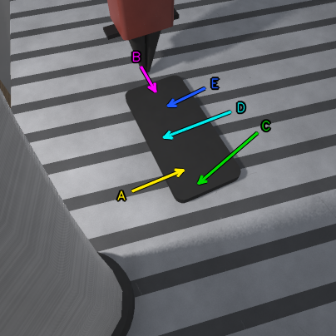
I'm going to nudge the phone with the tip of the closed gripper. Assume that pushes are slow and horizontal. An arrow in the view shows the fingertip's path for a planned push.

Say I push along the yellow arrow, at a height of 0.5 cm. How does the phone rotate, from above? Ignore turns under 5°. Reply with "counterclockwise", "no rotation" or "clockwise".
counterclockwise
